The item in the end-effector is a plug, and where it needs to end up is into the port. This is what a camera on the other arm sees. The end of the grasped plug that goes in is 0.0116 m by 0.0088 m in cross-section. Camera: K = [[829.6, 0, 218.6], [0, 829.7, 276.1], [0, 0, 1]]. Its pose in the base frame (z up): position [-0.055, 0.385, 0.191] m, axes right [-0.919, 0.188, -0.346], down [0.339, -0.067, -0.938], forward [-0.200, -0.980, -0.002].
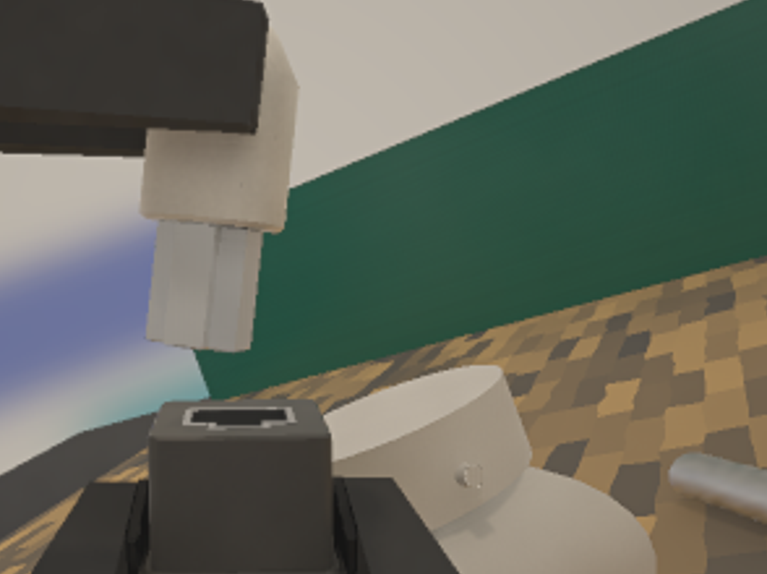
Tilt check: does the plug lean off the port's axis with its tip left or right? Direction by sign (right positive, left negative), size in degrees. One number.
-7.4
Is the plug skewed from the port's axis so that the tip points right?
No
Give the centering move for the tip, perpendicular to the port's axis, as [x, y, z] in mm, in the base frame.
[-5.3, -2.4, -1.4]
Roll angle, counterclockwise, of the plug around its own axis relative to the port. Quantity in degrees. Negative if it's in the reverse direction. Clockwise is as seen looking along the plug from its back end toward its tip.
-17.8
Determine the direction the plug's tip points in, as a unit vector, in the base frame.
[0.43, -0.10, -0.90]
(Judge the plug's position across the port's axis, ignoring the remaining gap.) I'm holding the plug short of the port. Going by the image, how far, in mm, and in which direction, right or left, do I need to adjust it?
5 mm, right
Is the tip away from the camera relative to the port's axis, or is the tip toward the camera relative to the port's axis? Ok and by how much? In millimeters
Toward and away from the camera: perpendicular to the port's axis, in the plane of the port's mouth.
Toward, 3 mm
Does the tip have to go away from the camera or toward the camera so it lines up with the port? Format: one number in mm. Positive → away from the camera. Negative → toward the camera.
3
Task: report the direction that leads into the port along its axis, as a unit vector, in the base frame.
[0.31, -0.12, -0.94]
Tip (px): (198, 345)
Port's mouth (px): (238, 416)
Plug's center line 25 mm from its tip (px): (219, 145)
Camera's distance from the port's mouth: 10.9 cm
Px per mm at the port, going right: 7.7
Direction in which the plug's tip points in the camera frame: [-0.11, 0.99, 0.02]
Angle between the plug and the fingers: 90.0°
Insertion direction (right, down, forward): [0.02, 1.00, 0.06]
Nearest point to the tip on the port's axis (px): (237, 340)
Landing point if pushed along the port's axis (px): (200, 423)
